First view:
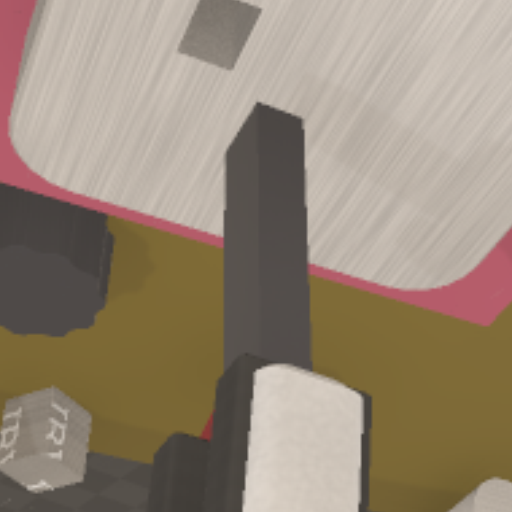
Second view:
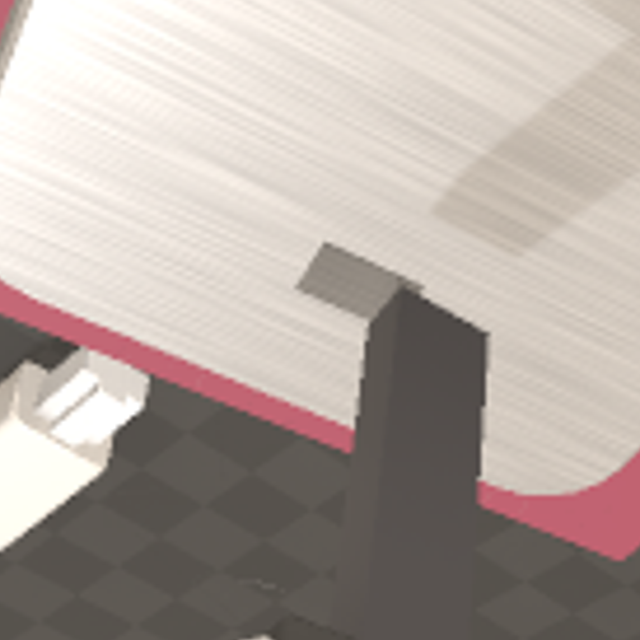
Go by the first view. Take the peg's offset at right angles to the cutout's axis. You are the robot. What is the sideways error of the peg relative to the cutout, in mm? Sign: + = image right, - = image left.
+6 mm
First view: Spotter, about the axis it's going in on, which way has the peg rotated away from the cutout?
Clockwise
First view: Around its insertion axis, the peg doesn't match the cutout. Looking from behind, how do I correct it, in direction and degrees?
Counter-clockwise by 4°
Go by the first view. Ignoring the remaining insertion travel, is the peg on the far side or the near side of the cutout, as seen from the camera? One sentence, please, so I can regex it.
It is on the far side.
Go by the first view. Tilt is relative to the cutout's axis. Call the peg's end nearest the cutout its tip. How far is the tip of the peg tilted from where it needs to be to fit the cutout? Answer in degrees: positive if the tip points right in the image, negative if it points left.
-3°
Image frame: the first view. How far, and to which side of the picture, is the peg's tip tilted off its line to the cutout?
3° to the left
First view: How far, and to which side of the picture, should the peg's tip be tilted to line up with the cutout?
3° to the right
